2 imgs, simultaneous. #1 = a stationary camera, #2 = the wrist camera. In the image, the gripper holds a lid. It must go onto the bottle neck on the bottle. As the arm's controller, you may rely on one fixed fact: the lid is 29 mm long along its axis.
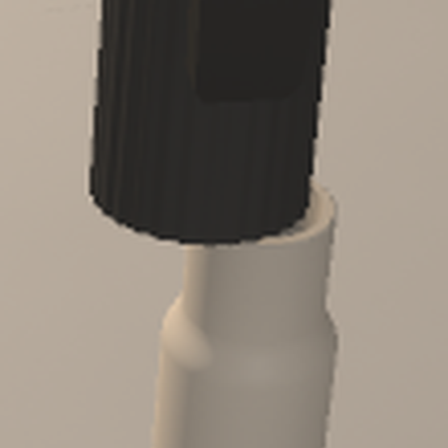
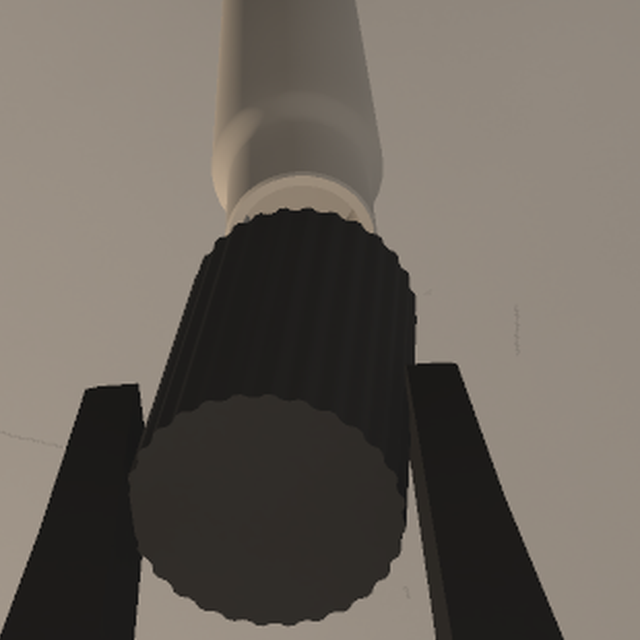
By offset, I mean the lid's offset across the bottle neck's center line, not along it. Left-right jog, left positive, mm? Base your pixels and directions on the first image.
-5.8 mm
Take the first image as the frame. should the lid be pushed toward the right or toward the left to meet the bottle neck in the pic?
toward the right
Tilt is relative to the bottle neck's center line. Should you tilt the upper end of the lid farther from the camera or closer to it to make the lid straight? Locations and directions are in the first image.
closer
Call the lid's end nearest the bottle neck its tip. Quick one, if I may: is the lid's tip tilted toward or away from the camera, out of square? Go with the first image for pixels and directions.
Toward
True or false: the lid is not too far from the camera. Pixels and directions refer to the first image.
True
